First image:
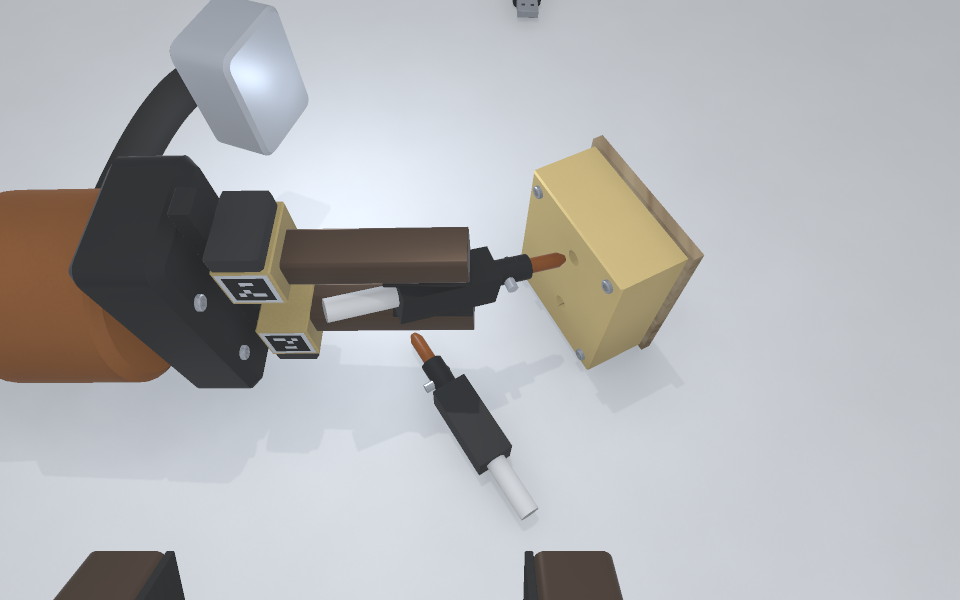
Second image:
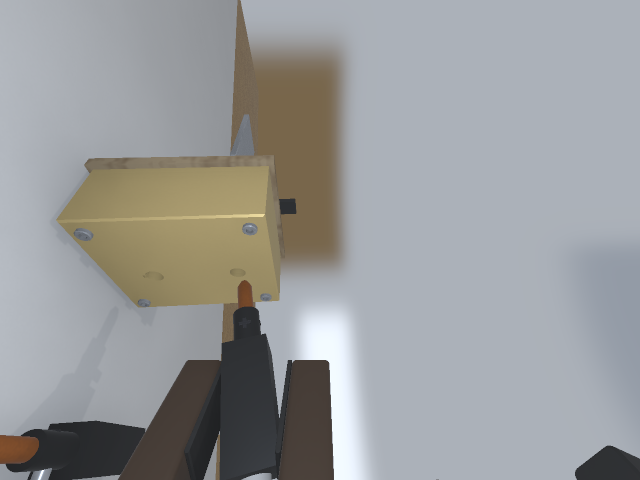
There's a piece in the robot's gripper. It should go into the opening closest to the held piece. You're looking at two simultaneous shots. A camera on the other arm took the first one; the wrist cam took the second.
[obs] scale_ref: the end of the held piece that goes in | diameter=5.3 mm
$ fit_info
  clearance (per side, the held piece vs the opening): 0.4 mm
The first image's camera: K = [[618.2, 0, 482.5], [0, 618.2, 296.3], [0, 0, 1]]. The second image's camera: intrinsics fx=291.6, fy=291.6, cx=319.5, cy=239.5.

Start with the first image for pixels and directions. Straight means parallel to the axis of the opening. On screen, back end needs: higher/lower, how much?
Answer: Lower, 10°
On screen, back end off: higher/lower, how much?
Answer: Higher, 10°
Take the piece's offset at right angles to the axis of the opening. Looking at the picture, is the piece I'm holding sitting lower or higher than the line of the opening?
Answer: higher
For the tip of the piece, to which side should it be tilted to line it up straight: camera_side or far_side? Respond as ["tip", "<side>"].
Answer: ["tip", "camera_side"]
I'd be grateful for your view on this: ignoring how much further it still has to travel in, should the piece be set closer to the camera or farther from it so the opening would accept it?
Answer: farther
